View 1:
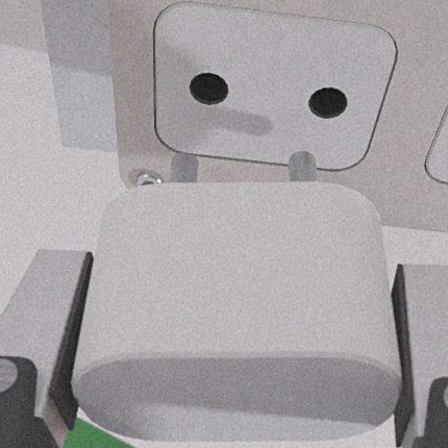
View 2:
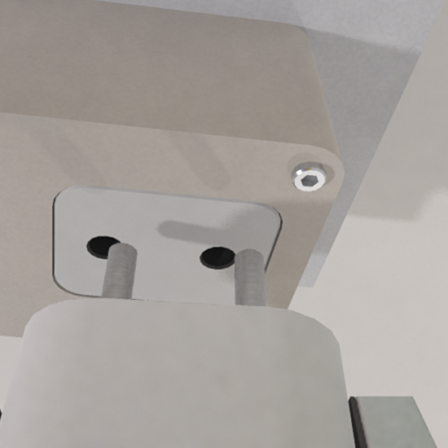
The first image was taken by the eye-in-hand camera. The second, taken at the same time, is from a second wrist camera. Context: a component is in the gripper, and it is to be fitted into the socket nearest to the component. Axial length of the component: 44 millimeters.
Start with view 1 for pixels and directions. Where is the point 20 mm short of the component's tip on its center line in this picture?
[241, 255]
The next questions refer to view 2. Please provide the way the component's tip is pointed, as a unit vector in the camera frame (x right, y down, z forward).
[0.06, -0.65, 0.75]
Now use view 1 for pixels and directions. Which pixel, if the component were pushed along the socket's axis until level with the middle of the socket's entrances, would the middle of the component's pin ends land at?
[245, 134]
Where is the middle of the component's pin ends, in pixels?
[243, 159]
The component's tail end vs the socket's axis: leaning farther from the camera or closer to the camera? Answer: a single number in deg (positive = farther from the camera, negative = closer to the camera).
0.3
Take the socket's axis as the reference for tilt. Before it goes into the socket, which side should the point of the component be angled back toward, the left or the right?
It should be angled back toward the right.
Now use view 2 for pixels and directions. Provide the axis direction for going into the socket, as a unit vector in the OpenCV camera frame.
[0.02, -0.66, 0.75]
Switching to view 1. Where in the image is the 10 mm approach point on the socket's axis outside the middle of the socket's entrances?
[266, 138]
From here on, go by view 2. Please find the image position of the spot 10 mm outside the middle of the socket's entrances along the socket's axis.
[159, 304]
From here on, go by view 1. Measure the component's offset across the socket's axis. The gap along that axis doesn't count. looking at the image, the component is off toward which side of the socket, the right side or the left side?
the left side
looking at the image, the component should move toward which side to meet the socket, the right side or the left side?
the right side
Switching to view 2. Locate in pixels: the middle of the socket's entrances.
[161, 253]
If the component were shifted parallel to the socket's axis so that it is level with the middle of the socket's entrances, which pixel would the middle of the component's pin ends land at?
[186, 222]
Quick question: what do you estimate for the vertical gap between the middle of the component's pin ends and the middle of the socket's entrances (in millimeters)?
6.1
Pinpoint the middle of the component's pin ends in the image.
[186, 252]
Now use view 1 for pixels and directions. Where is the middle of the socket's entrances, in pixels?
[268, 96]
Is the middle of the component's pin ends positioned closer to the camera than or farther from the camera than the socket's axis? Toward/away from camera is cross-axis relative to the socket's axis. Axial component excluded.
Farther
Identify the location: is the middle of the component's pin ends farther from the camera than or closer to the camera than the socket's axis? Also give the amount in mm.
8.2 mm farther
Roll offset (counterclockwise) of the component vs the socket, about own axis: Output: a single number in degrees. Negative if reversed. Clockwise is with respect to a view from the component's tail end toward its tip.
7.1
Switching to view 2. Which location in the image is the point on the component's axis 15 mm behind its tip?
[181, 342]
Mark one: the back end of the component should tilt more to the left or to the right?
right
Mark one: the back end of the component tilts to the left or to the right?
left
